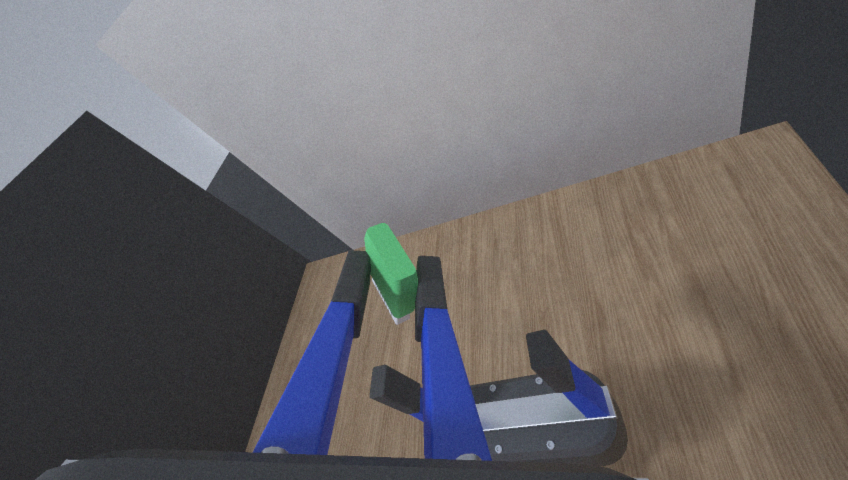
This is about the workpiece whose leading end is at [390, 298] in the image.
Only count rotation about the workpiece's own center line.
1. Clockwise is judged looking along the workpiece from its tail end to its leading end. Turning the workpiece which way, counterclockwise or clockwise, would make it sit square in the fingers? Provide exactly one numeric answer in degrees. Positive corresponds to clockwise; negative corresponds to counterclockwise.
31
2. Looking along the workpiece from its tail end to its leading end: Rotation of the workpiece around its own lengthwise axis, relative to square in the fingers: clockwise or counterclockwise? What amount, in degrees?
31 deg counterclockwise
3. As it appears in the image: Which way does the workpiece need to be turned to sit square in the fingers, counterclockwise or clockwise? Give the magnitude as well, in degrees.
31 deg clockwise
